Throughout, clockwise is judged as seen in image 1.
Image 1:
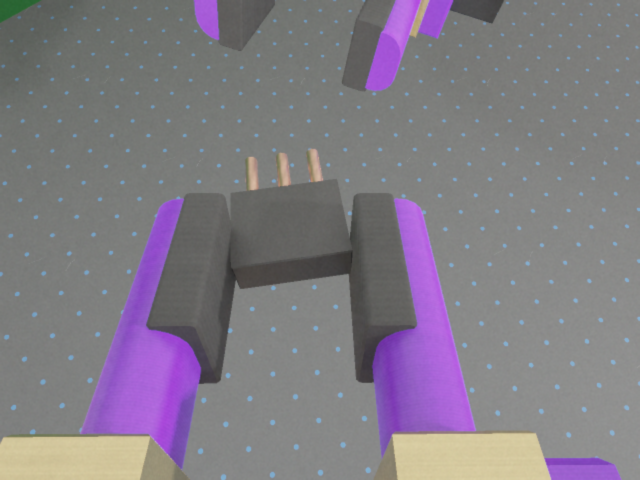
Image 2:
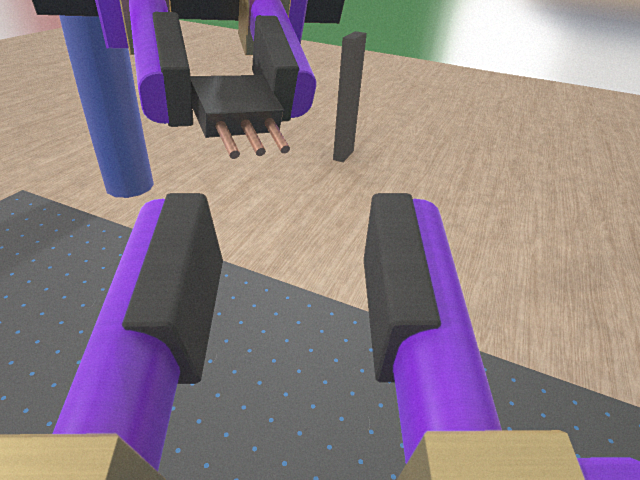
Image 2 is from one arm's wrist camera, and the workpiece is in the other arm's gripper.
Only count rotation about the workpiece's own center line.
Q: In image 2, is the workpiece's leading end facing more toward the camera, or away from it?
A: Toward

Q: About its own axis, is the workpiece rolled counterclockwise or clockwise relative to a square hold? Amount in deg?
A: Counterclockwise, 4 degrees
